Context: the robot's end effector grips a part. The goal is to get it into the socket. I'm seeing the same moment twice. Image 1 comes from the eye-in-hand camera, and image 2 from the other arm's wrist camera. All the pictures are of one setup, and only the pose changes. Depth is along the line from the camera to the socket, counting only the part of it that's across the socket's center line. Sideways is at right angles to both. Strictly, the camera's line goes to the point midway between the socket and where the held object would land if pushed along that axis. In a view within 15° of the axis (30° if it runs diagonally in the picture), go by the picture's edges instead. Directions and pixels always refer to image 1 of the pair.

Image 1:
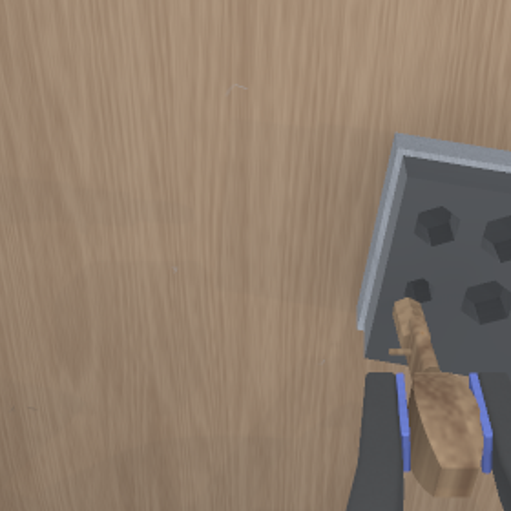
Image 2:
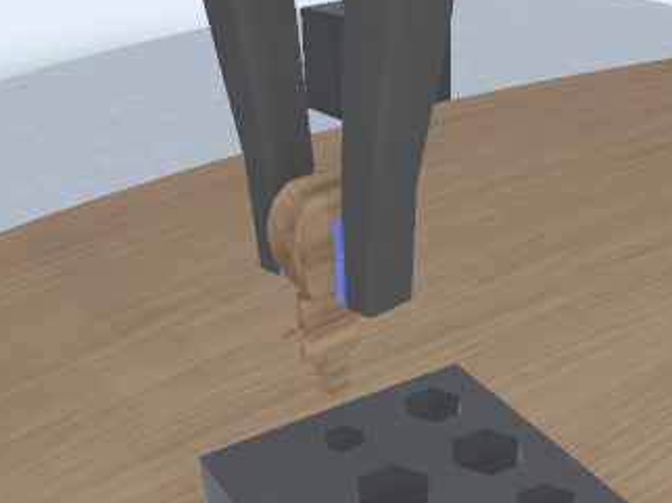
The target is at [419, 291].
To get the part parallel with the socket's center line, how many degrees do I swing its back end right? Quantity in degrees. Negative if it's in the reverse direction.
-7
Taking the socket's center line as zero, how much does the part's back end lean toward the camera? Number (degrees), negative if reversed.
-6
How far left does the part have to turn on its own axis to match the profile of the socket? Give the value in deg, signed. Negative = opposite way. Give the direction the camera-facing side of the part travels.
-4
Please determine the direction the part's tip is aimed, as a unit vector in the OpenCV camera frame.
[-0.05, -0.43, 0.90]

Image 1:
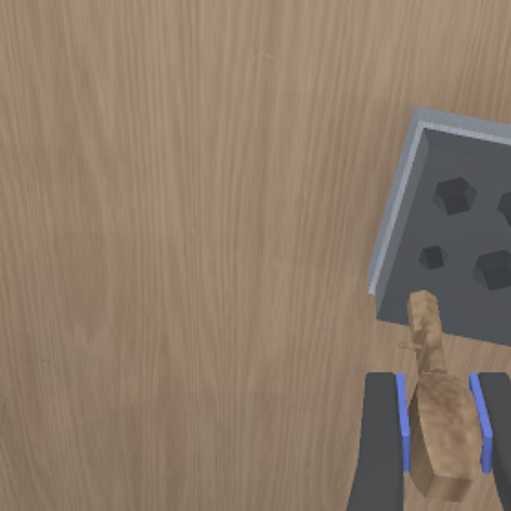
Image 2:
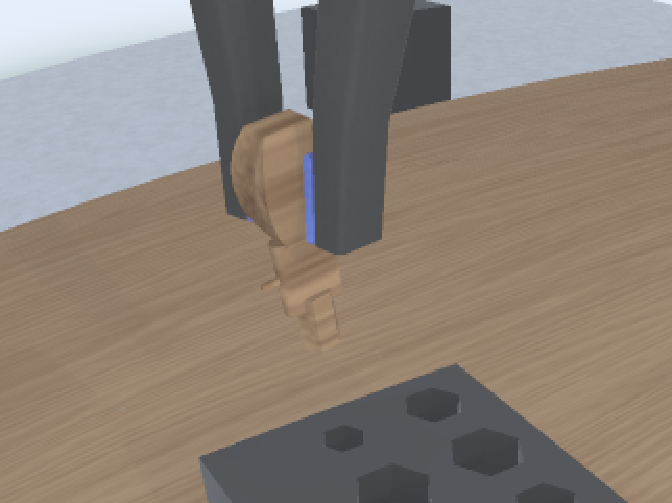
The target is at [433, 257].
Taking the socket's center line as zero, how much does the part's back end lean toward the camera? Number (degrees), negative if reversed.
-8
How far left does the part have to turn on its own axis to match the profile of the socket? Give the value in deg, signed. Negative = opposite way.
-4
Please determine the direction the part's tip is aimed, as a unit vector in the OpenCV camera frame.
[0.06, -0.53, 0.85]

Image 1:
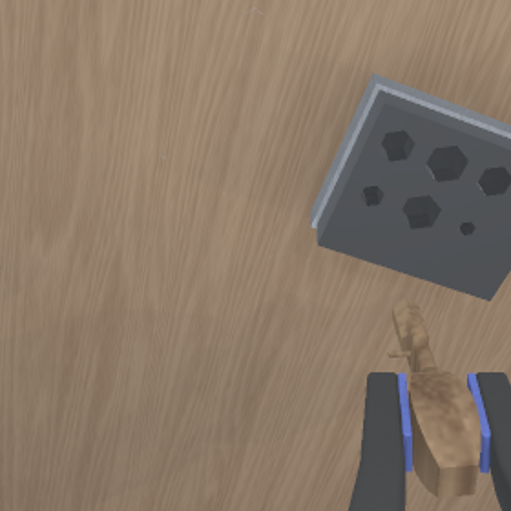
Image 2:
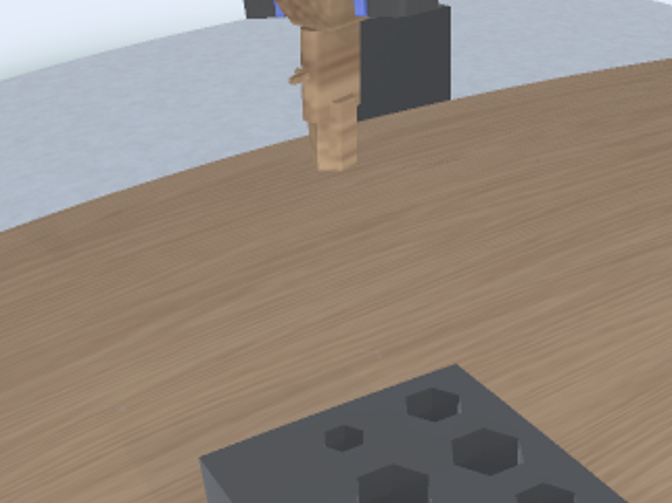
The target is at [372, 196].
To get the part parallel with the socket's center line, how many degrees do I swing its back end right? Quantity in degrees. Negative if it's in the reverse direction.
-3
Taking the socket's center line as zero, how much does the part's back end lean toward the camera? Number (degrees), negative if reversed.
-2
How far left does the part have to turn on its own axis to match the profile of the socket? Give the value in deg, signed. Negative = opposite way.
-24
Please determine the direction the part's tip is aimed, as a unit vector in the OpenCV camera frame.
[-0.06, -0.42, 0.91]

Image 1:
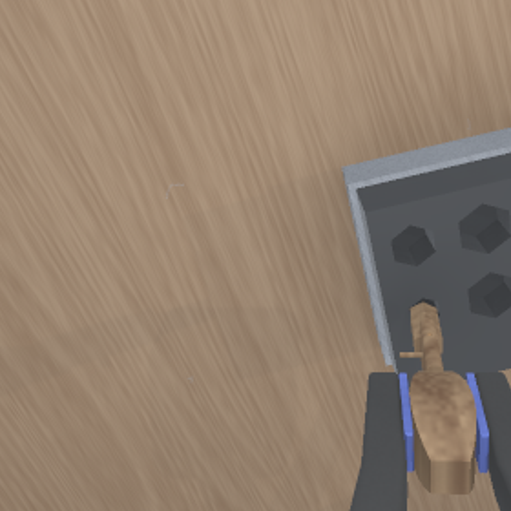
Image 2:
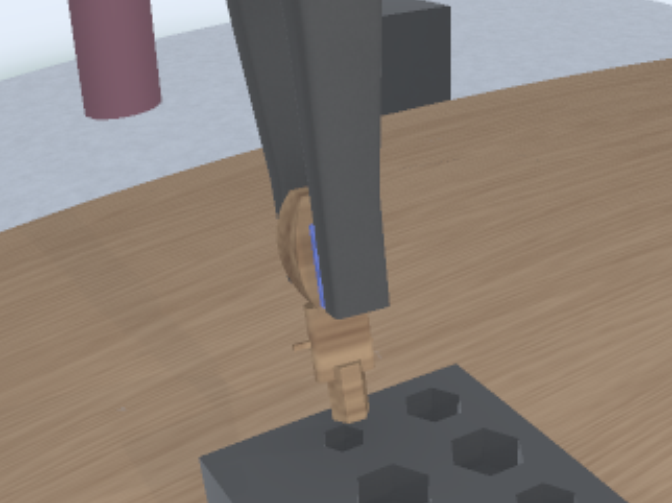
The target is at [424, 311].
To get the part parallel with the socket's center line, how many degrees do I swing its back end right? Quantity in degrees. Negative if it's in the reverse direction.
9
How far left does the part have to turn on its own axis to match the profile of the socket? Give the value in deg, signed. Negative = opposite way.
7
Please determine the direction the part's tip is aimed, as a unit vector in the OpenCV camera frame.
[0.08, -0.36, 0.93]

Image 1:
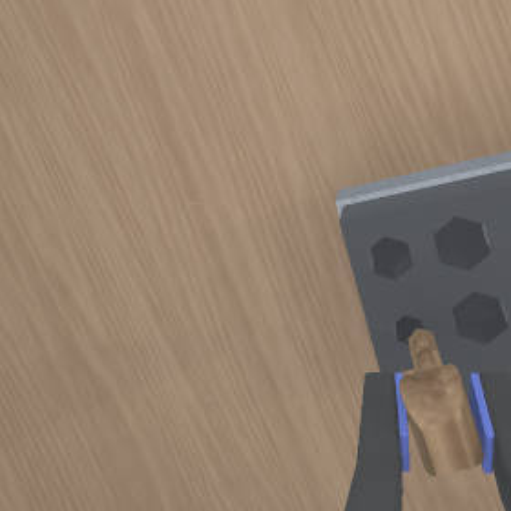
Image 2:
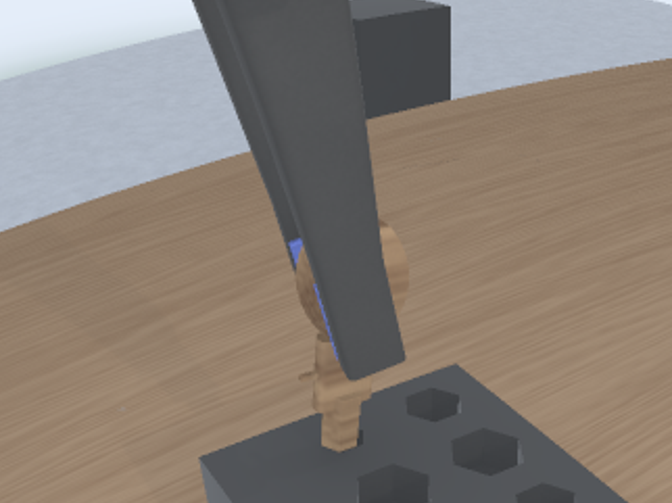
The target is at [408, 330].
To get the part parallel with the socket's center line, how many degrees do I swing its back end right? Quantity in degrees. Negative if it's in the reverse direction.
-3
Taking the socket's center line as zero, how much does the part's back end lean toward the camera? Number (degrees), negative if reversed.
7
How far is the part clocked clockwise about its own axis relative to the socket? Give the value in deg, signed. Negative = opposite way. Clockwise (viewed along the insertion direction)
-3
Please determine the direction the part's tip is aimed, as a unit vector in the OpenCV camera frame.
[0.10, -0.06, 0.99]

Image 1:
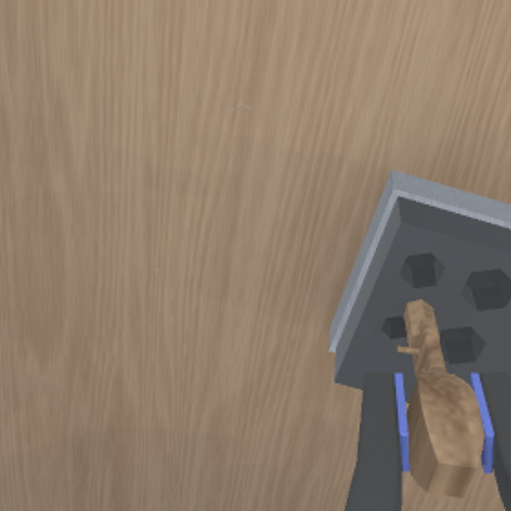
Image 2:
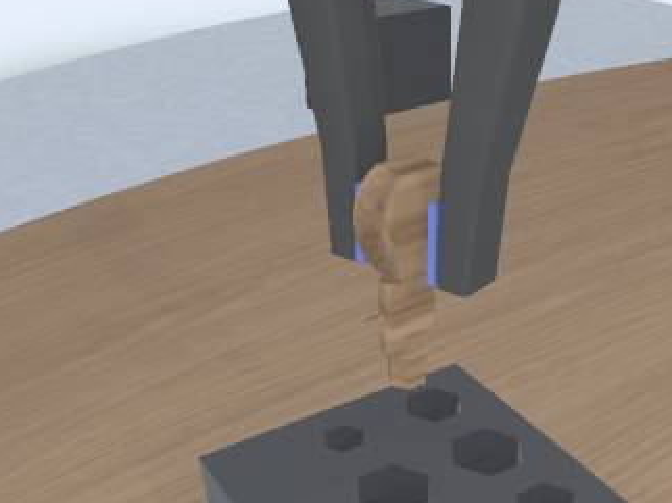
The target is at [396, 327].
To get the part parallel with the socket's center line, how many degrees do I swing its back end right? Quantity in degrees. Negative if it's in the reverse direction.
-2
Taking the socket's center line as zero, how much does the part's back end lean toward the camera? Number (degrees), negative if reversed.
-1
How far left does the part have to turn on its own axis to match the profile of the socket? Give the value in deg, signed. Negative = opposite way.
-7
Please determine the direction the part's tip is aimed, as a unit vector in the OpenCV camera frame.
[0.05, -0.40, 0.91]
